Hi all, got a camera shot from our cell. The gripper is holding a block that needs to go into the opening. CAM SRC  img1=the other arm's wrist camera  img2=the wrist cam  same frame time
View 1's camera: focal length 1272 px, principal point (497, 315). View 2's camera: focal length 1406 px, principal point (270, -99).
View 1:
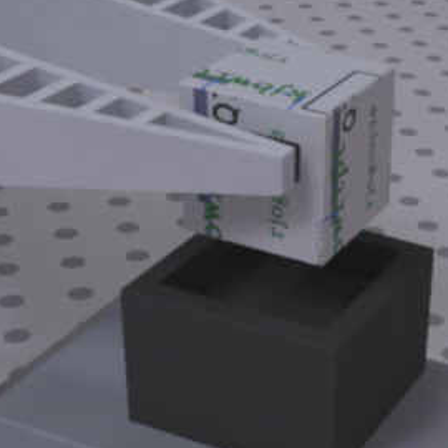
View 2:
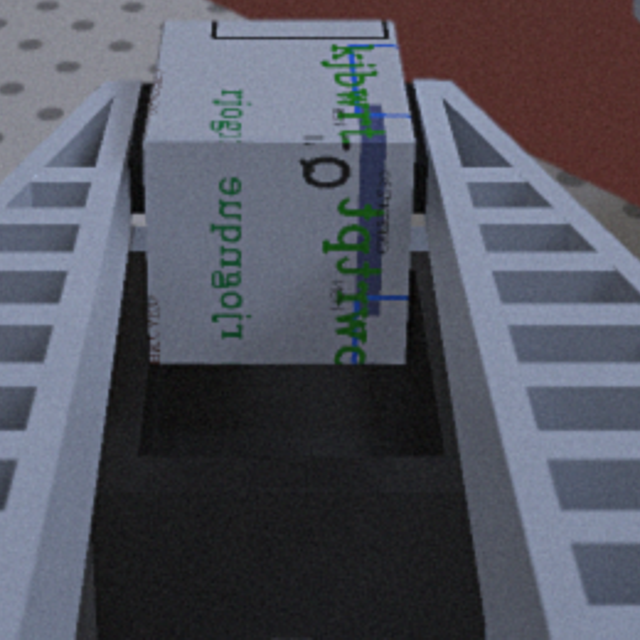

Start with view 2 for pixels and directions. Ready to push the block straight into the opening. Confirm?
Yes. It's lined up and straight, so push it straight in.
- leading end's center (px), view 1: (289, 217)
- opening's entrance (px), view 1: (285, 266)
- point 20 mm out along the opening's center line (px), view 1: (285, 175)
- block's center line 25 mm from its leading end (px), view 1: (290, 97)
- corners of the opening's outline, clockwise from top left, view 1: (157, 283), (251, 211), (402, 251), (323, 331)
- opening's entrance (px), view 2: (289, 355)
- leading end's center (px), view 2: (277, 287)
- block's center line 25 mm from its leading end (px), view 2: (278, 110)
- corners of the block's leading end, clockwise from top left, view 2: (170, 222), (382, 223), (400, 364), (154, 363)
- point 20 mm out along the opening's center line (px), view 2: (290, 220)
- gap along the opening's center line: 10.2 mm
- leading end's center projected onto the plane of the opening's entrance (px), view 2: (276, 355)
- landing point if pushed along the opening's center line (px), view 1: (289, 263)
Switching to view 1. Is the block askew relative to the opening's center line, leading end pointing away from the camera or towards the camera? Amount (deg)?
away, 0.1 degrees
